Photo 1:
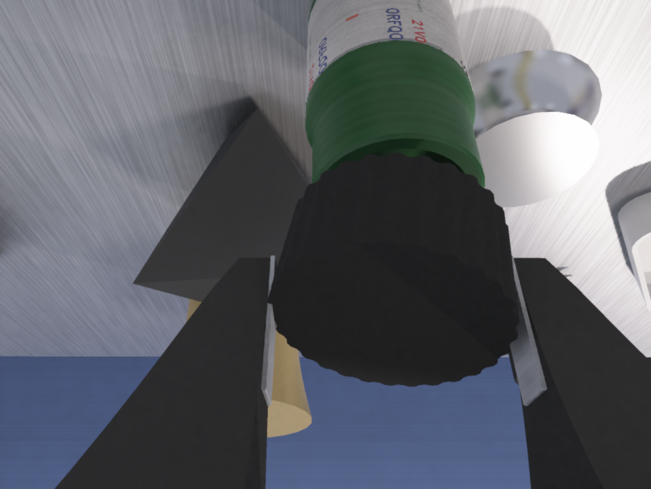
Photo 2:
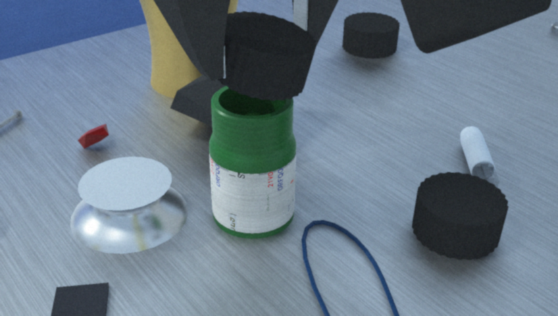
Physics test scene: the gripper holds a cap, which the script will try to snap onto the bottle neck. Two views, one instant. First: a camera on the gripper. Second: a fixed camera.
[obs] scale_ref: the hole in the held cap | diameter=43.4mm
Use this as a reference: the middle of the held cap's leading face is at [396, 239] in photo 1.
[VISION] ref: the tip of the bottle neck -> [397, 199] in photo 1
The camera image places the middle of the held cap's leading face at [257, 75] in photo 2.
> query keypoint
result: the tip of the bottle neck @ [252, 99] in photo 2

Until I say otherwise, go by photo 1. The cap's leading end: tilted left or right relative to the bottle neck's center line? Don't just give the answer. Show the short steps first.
Leading end at [396, 239]
20 mm back along its center line: [389, 312]
If it were straight, that would be at [404, 321]
The difference has a component of 14.1 px left
At about 5.06 px/mm, that's 14.1 / 5.06 = 2.8 mm
Its rear end leans asin(2.8 / 20) = 8° that way, so its leading end points right
Final answer: right

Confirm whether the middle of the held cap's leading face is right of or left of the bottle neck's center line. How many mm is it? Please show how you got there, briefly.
Leading end at [396, 239], bottle neck at [397, 199]
Gap along the axis ≈ 13.7 mm
Pushed straight on, it lands at [391, 192]
Its miss has a component of 4.8 px left
Scale that way ≈ 4.17 px/mm
Offset = 4.8 / 4.17 = 1.2 mm
Final answer: left, 1.2 mm

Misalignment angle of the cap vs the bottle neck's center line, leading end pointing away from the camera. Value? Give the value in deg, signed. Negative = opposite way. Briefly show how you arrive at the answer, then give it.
If it were straight, the cap would be seen about 55° from end-on
It's seen about 46° from end-on
Its rear end leans 55 - 46 = 9° towards the camera, so its leading end points away from the camera
Final answer: 9

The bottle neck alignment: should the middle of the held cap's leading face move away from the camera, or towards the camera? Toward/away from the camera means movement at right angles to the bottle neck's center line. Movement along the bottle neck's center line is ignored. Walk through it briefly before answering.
Photo 1: leading end at [396, 239], bottle neck at [397, 199]
Photo 2: leading end at [257, 75], bottle neck at [252, 99]
Let g be the gap along the axis, d the offset away from photo 1's camera, and s the offset to the right in photo 1
s ≈ -1.1 mm
In photo 1 it looks 8.9 mm out along the axis: 0.78 g + 0.63 d = 8.9
In photo 2 it looks 2.8 mm across the axis (right is positive): -0.73 d - 0.68 s = 2.8
Solving: g = 13.7 mm, d = -2.8 mm
Final answer: away
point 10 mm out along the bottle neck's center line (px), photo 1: [400, 232]
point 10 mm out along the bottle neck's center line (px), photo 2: [252, 81]
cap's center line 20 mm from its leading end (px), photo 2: [266, 38]
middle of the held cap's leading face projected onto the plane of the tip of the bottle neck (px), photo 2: [257, 100]
